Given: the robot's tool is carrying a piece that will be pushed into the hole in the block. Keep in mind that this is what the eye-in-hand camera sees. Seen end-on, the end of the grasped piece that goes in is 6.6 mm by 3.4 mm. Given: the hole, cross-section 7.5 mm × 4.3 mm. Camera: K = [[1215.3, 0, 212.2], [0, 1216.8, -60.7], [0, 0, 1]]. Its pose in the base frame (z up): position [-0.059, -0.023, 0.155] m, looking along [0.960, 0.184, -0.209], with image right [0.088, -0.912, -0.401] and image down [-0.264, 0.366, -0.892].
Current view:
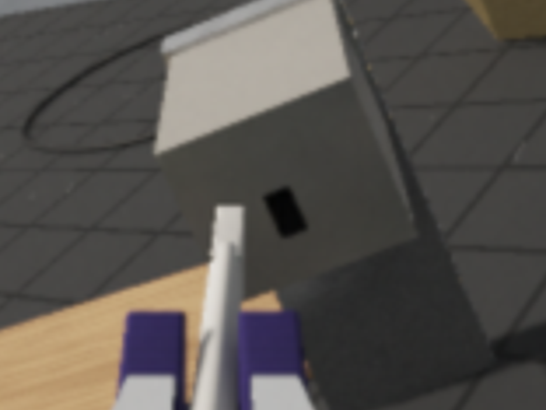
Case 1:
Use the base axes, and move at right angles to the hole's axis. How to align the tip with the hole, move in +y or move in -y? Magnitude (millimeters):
-y, 5.5 mm
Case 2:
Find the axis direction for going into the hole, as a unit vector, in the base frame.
[1.00, 0.07, 0.00]
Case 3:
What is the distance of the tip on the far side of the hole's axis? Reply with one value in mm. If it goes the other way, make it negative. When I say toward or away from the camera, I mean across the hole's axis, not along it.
-4.2
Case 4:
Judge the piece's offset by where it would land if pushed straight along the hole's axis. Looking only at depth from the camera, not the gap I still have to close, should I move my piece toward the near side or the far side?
Toward the far side.
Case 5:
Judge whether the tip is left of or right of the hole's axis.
left
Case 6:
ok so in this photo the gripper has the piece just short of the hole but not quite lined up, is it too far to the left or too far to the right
too far to the left
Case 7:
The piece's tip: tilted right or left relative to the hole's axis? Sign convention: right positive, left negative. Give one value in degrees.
+1
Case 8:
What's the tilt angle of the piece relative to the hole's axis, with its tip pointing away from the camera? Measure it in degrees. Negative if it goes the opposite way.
+4
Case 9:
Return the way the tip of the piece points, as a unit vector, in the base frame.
[0.99, 0.07, -0.08]
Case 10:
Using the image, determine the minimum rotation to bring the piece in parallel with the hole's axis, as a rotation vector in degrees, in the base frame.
[0, -5, 0]
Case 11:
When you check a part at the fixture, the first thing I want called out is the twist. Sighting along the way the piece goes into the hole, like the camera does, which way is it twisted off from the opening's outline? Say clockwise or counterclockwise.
clockwise
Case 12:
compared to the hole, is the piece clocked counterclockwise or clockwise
clockwise
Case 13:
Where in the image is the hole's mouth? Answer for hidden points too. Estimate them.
(285, 212)
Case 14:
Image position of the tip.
(230, 229)
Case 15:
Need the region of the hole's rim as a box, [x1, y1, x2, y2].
[261, 184, 309, 240]
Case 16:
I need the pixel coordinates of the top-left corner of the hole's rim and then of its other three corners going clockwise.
(261, 195), (289, 184), (309, 229), (281, 240)
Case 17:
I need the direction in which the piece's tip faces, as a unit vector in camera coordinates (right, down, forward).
[0.05, -0.17, 0.98]
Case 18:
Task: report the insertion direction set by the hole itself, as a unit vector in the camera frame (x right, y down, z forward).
[0.02, -0.24, 0.97]
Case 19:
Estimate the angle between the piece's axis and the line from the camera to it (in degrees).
23 deg
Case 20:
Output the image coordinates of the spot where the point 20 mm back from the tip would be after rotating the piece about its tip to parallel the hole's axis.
(229, 310)
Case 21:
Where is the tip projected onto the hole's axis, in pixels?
(289, 257)
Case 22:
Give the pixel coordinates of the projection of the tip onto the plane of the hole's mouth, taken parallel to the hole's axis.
(231, 186)
